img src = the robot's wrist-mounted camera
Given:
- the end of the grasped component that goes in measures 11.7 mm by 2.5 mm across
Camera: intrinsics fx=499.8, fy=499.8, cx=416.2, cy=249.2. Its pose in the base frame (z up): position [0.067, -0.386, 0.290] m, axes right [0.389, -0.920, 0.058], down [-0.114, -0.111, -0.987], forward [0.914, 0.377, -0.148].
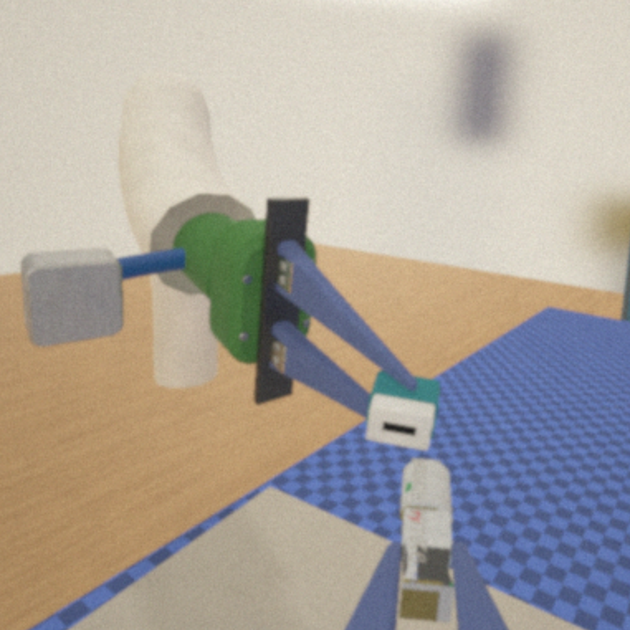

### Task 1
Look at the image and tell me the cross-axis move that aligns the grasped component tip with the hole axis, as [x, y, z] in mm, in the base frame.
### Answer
[-5.2, 10.2, 12.3]
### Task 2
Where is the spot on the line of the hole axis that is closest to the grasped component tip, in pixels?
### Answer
x=398, y=432
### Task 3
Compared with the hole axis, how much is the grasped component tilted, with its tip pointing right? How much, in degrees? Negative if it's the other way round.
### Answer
-3.0
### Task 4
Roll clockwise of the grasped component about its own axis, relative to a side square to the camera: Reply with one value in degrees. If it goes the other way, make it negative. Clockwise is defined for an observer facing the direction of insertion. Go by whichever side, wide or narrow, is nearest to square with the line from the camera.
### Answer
5.5
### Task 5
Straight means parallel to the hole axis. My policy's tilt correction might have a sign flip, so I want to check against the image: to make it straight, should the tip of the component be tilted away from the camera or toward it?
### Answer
The tip should be tilted toward the camera.
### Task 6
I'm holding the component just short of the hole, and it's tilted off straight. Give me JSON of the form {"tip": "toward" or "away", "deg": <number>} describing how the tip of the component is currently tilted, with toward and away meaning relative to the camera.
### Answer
{"tip": "away", "deg": 6.7}
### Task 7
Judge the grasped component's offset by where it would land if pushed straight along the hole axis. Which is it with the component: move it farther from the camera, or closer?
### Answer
Move it closer to the camera, 11.6 mm.
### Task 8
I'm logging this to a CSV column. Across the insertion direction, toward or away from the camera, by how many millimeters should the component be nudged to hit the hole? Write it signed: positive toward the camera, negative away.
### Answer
11.6
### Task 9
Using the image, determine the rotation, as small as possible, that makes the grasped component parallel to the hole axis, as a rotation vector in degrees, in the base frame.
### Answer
[2, -6, -3]
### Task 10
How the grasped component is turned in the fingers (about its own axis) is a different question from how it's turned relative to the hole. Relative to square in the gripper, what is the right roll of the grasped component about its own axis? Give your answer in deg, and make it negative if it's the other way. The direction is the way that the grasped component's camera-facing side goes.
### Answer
5.5
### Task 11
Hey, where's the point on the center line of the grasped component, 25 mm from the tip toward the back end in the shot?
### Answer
x=426, y=505
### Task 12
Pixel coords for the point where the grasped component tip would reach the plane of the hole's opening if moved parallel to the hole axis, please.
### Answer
x=426, y=458
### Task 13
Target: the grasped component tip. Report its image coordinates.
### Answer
x=426, y=462
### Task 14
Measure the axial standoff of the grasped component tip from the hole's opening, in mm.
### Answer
1.9
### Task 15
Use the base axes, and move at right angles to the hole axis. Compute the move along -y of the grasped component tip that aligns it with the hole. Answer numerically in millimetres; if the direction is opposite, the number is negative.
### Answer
-10.2
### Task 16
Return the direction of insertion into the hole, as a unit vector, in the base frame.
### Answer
[0.94, 0.31, 0.14]
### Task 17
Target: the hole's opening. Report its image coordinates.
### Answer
x=399, y=428
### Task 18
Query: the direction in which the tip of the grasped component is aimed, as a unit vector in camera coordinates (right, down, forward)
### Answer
[0.02, -0.17, 0.99]
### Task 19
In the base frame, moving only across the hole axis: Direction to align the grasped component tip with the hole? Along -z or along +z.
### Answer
+z
